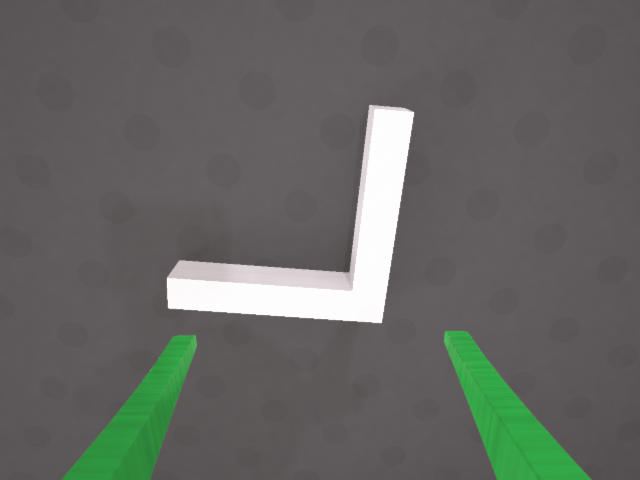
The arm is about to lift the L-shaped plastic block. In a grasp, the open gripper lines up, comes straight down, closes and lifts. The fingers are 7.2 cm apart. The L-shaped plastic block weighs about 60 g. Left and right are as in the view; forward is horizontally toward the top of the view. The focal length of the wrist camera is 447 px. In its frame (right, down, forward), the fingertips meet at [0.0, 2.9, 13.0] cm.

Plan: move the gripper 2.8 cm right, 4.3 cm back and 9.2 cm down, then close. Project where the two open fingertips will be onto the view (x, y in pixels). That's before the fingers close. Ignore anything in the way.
[303, 309] and [442, 307]

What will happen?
A finger hits the L-shaped plastic block on the way in.

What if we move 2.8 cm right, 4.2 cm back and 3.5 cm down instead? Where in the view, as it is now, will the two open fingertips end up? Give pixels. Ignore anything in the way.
[299, 379] and [480, 376]

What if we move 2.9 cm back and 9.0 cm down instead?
[246, 287] and [390, 285]
